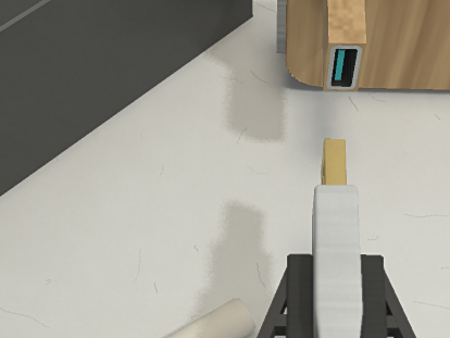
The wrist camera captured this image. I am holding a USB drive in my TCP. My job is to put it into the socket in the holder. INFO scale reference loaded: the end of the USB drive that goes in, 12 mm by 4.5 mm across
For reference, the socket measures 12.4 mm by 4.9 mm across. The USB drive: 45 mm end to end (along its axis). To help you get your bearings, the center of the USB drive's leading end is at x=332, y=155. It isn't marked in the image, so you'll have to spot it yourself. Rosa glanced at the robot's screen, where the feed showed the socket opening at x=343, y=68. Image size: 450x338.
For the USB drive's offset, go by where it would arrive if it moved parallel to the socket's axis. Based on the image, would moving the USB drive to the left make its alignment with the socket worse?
Yes

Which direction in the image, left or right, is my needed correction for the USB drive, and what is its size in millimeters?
Right, 3 mm

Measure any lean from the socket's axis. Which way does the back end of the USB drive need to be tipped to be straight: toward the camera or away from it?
The back end needs to be tipped away from the camera.

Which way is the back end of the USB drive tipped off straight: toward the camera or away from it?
The back end is tipped toward the camera.

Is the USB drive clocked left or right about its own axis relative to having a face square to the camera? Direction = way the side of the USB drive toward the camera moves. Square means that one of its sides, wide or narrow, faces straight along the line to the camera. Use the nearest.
Right
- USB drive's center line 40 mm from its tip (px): x=336, y=329
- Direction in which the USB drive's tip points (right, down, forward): [0.02, -0.91, 0.42]
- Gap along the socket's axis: 23 mm
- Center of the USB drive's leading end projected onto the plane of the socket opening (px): x=331, y=71
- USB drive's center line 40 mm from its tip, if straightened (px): x=336, y=331
